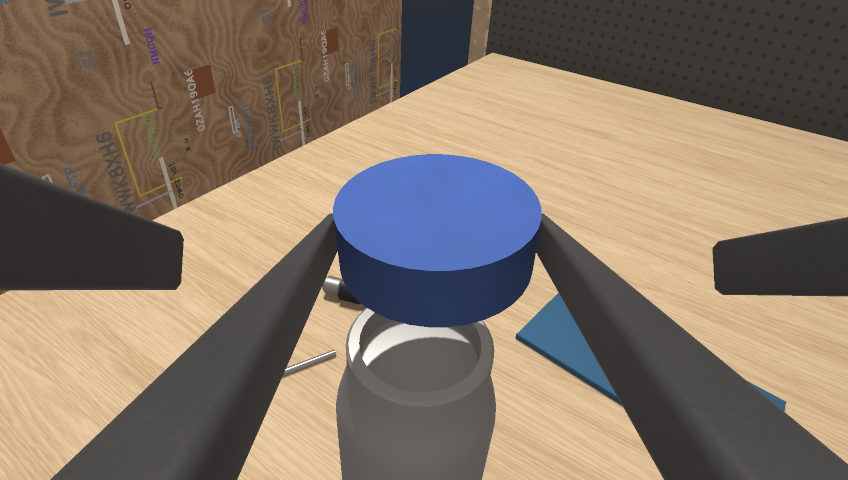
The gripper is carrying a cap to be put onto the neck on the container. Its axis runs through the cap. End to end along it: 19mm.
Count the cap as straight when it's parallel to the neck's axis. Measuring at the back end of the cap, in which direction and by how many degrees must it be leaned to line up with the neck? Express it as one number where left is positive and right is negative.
-3°
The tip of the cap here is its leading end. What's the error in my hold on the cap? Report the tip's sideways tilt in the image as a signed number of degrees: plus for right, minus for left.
3°
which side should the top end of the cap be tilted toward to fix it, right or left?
right
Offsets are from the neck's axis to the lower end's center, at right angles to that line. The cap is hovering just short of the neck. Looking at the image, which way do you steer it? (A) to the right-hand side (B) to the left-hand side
B
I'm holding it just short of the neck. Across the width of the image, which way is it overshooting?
To the right.
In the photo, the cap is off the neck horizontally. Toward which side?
The right side
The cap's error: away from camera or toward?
Toward the camera.
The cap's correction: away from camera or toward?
Away from the camera.
